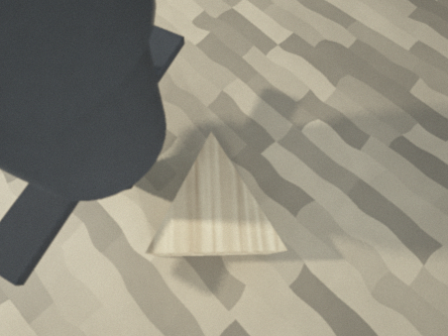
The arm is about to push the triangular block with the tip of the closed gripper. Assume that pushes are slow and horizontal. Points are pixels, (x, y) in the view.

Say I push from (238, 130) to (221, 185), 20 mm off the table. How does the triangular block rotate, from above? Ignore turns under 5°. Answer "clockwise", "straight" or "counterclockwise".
counterclockwise
